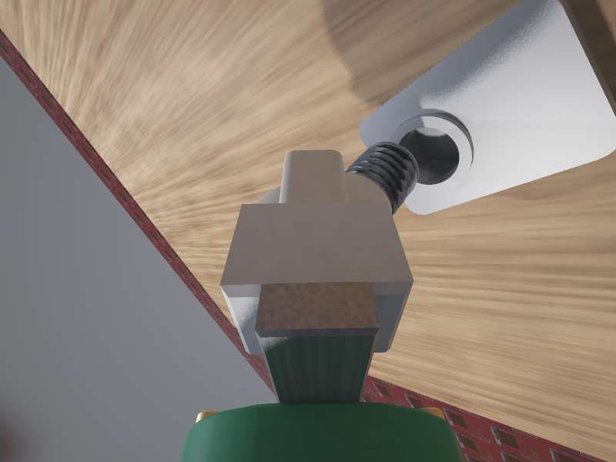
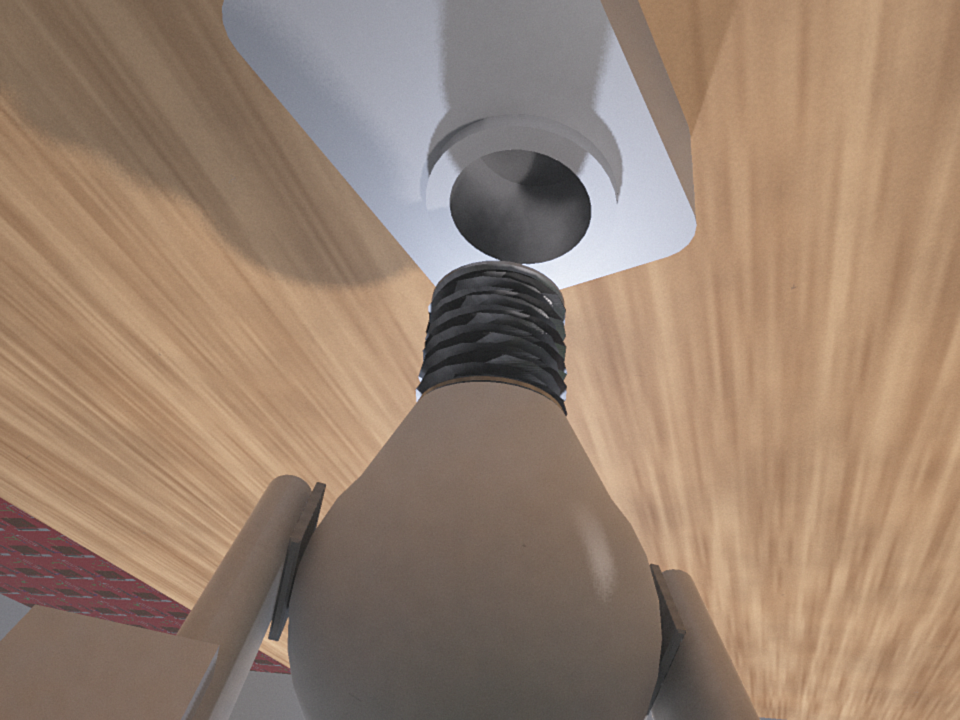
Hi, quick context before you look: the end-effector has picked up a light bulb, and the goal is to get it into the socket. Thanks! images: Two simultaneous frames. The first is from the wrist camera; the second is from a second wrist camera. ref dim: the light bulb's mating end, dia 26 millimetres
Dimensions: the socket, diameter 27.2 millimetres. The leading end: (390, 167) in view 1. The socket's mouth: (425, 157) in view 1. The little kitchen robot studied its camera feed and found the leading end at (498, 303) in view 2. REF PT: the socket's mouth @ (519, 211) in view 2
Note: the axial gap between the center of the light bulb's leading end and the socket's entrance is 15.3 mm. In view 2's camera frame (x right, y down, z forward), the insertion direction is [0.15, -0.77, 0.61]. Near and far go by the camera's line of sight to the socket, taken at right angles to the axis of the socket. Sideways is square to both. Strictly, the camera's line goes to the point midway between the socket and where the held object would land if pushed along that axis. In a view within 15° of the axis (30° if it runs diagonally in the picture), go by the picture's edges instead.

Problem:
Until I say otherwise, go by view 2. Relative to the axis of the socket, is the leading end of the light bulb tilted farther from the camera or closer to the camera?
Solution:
Closer

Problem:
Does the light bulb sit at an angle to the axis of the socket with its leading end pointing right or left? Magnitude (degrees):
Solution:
Left, 4.9°

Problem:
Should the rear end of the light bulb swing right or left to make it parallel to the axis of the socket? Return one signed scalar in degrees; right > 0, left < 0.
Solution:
-4.9

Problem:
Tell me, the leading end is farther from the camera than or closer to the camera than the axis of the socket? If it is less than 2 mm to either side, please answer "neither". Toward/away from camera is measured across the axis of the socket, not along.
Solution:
Farther

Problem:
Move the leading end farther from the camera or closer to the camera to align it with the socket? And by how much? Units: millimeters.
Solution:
Closer, 9.9 mm

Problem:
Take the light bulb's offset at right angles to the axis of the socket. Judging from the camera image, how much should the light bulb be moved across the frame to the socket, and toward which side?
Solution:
0.8 mm toward the right

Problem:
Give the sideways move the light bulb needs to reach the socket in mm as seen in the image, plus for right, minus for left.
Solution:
+0.8 mm
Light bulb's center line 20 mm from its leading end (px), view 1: (367, 194)
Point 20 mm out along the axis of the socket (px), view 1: (409, 179)
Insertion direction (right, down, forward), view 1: [0.56, -0.57, 0.60]
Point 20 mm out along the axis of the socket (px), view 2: (506, 285)
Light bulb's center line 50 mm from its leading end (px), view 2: (478, 567)
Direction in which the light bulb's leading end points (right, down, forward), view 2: [0.07, -0.82, 0.57]
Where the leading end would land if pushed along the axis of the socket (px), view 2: (508, 249)
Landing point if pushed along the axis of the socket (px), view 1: (404, 152)

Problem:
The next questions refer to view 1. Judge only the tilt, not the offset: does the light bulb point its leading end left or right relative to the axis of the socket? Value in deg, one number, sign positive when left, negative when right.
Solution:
-0.3

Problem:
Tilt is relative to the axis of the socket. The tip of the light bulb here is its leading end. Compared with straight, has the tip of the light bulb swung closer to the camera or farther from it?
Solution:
closer

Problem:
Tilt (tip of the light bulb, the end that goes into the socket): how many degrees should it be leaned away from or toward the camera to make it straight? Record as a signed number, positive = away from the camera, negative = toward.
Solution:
5.9°
